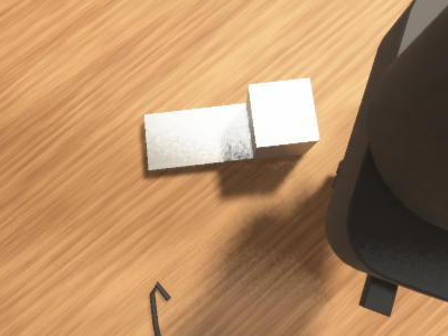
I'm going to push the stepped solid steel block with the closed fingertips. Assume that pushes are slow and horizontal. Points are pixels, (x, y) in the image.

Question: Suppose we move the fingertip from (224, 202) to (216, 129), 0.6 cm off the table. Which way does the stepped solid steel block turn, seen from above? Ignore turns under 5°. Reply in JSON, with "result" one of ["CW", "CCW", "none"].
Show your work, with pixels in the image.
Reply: In the image, it goes mostly up.
The center of mass is at (255, 126). Projected to the push's height, it's at (254, 130).
The push's line passes left of the center of mass.
Pushing up, left of the center of mass, turns it clockwise.
Answer: {"result": "CW"}
